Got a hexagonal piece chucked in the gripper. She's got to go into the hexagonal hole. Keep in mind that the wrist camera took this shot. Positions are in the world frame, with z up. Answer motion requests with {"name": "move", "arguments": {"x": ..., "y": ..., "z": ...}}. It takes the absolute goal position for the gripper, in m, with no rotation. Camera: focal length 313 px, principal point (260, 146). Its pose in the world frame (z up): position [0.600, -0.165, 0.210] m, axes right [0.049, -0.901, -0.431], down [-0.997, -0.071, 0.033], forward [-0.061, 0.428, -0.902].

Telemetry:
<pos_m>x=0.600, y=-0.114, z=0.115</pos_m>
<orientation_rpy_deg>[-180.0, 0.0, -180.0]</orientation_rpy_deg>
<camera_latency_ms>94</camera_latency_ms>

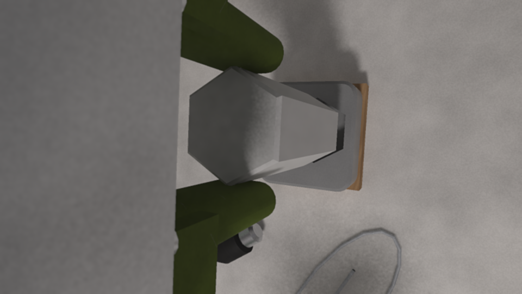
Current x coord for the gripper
0.600

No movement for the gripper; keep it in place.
{"name": "move", "arguments": {"x": 0.600, "y": -0.114, "z": 0.115}}

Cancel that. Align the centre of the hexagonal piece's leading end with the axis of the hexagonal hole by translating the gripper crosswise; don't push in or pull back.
{"name": "move", "arguments": {"x": 0.600, "y": -0.114, "z": 0.115}}
